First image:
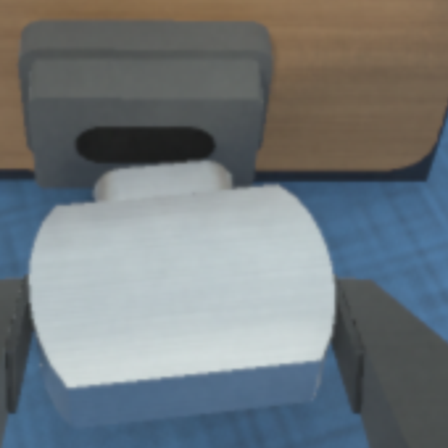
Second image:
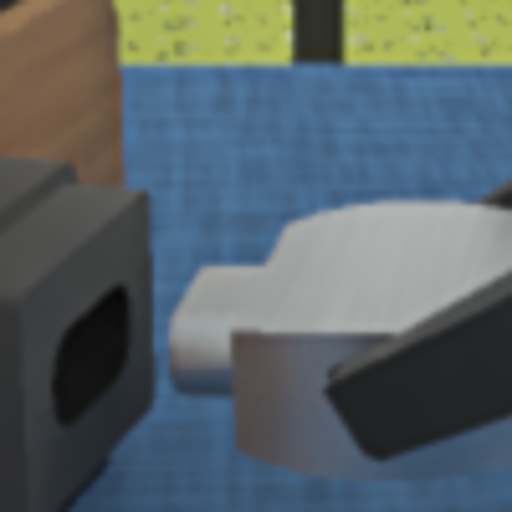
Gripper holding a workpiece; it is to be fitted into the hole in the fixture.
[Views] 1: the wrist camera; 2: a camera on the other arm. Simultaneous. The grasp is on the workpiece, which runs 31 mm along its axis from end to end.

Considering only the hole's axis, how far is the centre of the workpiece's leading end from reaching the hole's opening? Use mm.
7.8 mm
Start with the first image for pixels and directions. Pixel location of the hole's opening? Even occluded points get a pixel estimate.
[145, 145]
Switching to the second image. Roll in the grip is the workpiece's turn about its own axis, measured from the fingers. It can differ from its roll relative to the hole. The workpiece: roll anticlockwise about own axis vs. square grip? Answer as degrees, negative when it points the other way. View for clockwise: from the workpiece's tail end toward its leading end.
0
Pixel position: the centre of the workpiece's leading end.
[189, 329]
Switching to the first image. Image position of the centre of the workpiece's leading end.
[161, 180]
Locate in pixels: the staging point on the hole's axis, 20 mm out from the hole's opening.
[145, 267]
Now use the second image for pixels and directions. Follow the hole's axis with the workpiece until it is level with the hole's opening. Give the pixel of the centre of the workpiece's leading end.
[101, 322]
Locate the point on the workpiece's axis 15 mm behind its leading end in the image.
[364, 332]
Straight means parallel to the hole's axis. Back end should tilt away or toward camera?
toward
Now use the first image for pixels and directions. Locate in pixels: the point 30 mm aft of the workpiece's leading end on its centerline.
[193, 385]
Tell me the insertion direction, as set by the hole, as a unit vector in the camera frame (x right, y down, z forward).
[-0.01, -0.70, 0.71]
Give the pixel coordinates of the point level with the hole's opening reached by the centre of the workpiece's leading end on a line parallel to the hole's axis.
[161, 136]
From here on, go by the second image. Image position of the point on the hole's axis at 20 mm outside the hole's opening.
[322, 372]
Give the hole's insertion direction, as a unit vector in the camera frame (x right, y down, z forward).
[-1.00, -0.08, 0.06]
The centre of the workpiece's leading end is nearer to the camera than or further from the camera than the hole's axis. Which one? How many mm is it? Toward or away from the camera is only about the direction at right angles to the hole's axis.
further, 1.4 mm
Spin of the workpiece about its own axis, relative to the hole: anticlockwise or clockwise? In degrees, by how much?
anticlockwise, 1°
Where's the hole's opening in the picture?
[93, 354]
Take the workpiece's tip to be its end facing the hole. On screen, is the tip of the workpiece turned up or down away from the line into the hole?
down
